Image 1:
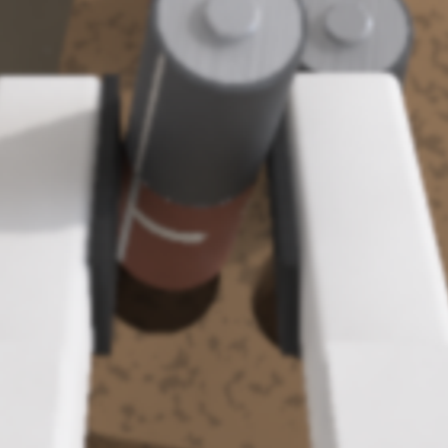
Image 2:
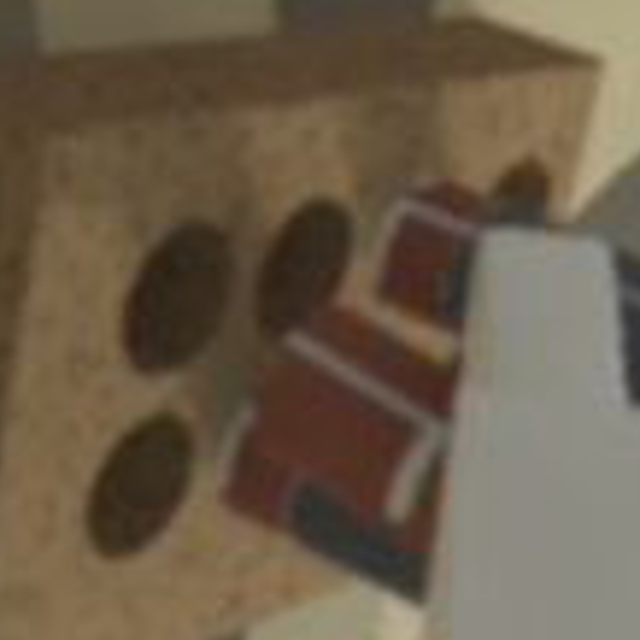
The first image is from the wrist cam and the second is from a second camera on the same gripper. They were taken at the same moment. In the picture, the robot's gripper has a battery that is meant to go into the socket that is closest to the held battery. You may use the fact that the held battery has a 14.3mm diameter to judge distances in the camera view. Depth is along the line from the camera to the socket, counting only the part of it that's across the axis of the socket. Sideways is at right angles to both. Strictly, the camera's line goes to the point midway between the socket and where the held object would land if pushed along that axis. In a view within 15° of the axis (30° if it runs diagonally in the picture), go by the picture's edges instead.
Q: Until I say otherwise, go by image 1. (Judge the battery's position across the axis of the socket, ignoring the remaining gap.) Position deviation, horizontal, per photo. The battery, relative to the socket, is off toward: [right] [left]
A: Right
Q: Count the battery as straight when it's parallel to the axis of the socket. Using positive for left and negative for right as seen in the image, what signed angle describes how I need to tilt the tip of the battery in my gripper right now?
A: -7°
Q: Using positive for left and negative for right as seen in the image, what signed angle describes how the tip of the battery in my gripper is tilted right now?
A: 7°
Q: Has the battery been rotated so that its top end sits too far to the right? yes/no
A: yes
